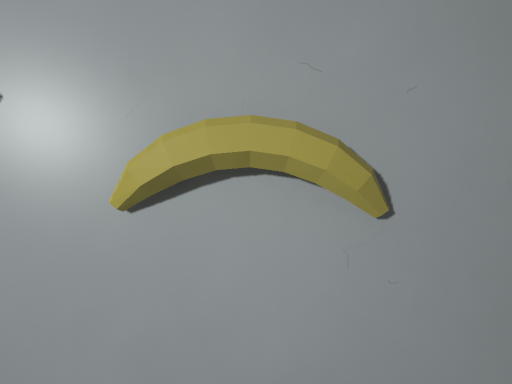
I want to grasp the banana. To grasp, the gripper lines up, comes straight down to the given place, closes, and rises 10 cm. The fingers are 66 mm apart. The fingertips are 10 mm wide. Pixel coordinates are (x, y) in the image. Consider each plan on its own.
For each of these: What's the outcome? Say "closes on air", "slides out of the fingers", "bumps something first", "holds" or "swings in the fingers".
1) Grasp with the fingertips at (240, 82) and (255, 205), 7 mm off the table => holds
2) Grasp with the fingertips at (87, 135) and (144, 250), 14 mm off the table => slides out of the fingers
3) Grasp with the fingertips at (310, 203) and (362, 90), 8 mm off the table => holds
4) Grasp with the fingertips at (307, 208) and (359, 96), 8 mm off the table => holds
